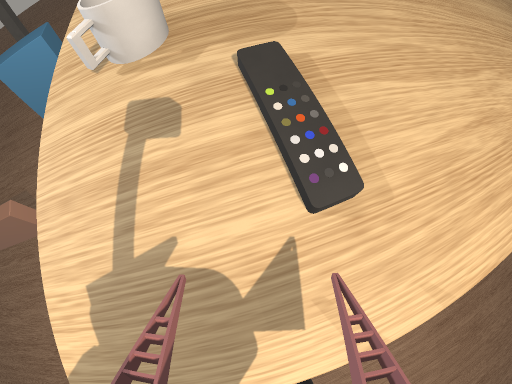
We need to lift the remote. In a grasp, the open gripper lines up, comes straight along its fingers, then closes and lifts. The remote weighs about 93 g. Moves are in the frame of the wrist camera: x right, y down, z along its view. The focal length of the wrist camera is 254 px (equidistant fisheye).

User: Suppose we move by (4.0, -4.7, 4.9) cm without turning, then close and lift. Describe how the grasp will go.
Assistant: It's held firmly, and lifts cleanly.

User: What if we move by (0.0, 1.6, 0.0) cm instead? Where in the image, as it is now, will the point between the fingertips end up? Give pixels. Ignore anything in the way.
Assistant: (258, 305)

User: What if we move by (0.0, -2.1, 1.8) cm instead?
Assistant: (258, 234)
